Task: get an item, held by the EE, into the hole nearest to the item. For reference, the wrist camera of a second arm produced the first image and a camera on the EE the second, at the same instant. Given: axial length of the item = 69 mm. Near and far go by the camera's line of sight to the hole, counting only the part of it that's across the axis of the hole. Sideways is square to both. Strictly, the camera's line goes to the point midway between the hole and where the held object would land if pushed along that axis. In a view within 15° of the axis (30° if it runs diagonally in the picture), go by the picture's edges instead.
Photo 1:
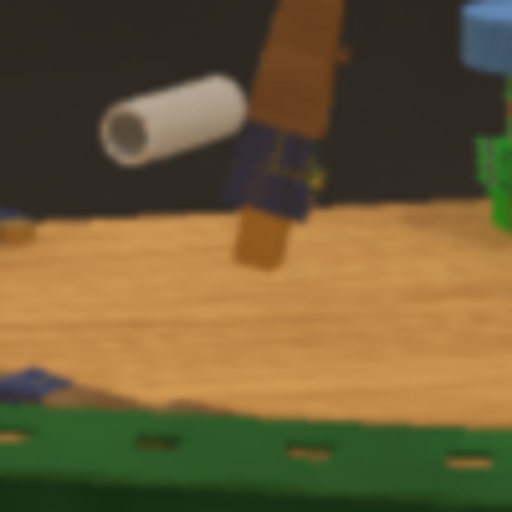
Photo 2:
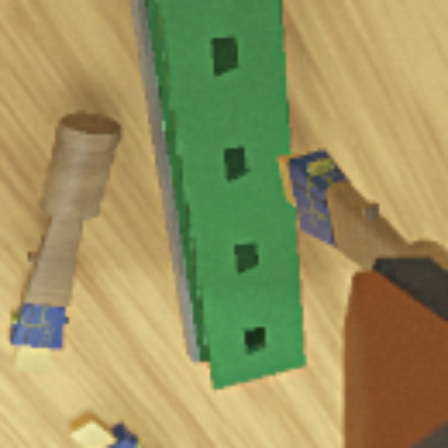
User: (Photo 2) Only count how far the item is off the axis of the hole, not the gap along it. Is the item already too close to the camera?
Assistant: No
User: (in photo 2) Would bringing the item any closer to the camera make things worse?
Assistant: No
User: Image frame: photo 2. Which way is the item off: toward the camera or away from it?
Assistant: Away from the camera, 5.2 mm.
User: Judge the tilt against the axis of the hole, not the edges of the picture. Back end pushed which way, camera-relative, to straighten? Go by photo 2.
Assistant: Away from the camera.
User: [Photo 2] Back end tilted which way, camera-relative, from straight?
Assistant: Toward the camera.
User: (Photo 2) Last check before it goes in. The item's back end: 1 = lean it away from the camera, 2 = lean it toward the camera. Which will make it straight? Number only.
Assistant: 1
